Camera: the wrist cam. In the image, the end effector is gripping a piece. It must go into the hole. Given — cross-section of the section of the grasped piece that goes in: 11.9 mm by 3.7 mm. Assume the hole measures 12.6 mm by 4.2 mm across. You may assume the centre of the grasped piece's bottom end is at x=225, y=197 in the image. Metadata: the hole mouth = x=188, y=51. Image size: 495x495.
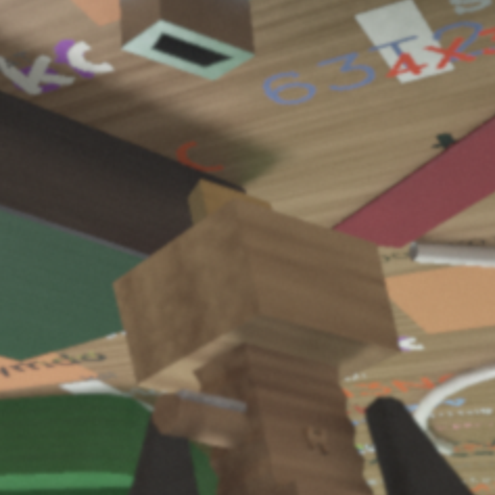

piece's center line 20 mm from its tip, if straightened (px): x=238, y=347
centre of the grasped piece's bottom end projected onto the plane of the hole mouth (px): x=213, y=54
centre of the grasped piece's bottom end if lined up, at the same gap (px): x=199, y=194
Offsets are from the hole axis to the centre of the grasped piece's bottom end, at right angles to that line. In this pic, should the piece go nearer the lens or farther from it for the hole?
Nearer
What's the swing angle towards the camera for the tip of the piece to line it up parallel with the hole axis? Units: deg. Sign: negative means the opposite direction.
8
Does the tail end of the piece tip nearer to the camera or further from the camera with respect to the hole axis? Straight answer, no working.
nearer
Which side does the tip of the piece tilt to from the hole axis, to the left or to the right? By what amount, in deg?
7° left
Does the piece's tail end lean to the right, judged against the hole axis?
yes
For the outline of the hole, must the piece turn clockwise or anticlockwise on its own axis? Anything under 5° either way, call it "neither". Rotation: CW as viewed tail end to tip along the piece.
neither
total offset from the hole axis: 4 mm
